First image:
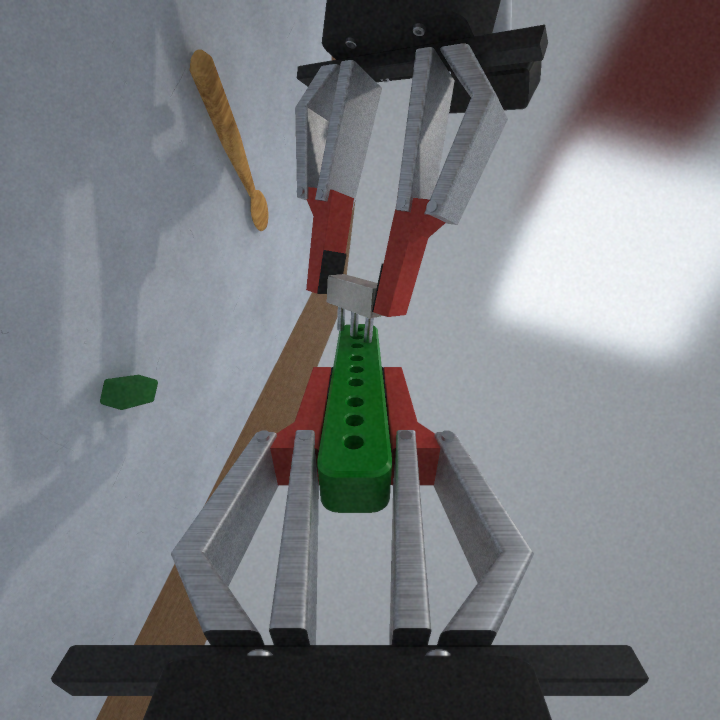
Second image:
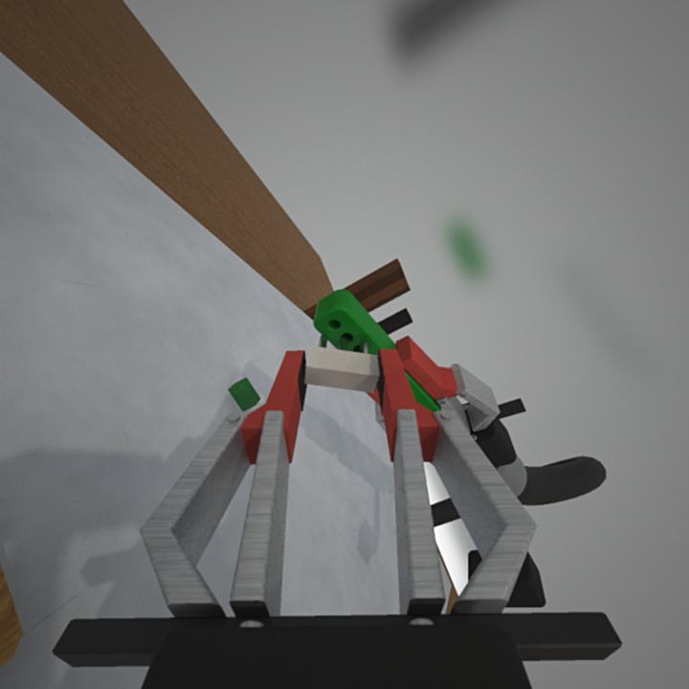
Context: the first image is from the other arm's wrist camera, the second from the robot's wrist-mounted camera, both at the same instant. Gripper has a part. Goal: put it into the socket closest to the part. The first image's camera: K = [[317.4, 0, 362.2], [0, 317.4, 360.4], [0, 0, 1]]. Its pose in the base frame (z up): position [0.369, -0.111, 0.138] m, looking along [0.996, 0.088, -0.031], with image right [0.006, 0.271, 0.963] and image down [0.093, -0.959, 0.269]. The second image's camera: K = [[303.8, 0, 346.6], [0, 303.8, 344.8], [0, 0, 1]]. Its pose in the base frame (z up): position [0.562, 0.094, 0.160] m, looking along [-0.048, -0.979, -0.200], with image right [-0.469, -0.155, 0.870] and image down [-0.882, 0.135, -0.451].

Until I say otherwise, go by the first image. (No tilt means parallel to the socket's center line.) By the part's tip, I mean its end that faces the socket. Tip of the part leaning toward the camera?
Yes

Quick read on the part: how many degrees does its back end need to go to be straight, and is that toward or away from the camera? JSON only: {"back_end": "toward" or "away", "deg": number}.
{"back_end": "toward", "deg": 3}

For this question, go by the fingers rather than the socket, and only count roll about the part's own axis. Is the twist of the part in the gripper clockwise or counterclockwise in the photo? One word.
clockwise

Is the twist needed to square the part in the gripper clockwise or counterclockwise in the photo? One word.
counterclockwise

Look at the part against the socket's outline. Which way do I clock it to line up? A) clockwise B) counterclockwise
A

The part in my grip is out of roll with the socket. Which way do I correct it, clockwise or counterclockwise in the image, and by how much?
Clockwise, by 44°.

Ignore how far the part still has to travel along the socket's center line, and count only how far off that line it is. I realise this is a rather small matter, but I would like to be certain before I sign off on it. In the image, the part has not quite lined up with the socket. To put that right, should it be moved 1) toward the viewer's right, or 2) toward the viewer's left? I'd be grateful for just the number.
1

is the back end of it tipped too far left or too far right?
right
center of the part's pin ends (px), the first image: (353, 335)
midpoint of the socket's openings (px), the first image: (357, 336)
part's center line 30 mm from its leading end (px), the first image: (356, 285)
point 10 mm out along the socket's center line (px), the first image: (357, 320)
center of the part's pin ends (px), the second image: (343, 340)
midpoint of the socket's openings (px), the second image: (347, 338)
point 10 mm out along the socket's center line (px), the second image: (346, 350)
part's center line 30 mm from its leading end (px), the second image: (341, 376)
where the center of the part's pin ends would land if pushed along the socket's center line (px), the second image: (344, 339)
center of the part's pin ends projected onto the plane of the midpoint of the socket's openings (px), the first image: (353, 336)
